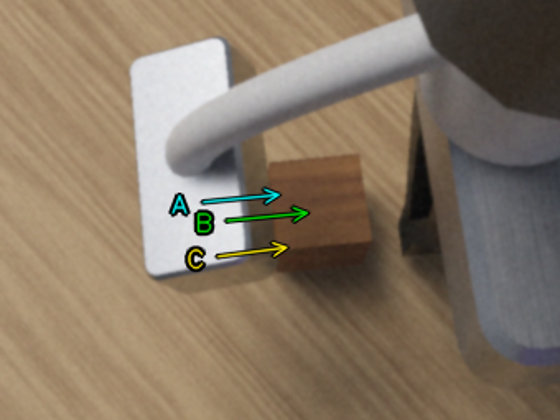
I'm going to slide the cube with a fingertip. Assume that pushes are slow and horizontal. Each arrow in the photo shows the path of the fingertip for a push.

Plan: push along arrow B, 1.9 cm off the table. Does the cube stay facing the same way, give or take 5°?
Yes.
